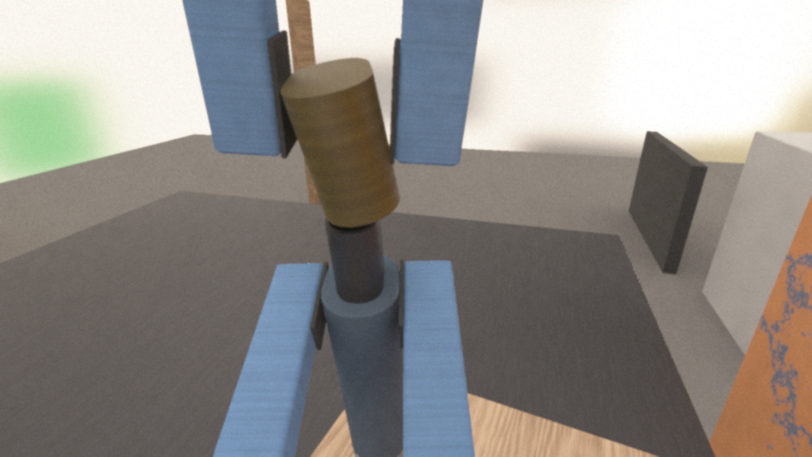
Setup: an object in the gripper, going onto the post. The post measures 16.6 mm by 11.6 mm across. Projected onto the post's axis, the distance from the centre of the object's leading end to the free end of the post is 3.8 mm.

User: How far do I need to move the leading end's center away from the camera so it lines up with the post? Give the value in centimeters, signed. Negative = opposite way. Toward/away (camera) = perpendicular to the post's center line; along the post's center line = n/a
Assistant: 0.05
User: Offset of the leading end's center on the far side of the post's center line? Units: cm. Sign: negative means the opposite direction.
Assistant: -0.05
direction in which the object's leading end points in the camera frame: [0.17, 0.79, 0.59]
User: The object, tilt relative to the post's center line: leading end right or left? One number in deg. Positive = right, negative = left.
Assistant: 8.3
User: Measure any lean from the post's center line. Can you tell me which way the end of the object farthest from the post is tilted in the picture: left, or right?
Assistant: Left
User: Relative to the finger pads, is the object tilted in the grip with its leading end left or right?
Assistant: right
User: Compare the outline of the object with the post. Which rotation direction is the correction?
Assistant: Clockwise
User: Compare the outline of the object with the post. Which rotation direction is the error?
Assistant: Counterclockwise
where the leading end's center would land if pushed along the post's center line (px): (363,212)
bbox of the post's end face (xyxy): [324, 193, 379, 233]
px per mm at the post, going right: 4.5
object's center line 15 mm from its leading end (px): (343,134)
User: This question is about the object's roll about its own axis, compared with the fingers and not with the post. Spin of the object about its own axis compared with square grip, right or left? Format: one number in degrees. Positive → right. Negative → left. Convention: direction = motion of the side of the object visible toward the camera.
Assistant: 10.3
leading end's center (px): (361,197)
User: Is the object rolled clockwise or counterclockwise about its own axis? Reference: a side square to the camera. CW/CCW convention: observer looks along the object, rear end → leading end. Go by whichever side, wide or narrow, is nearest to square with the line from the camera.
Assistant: clockwise
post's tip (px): (352,212)
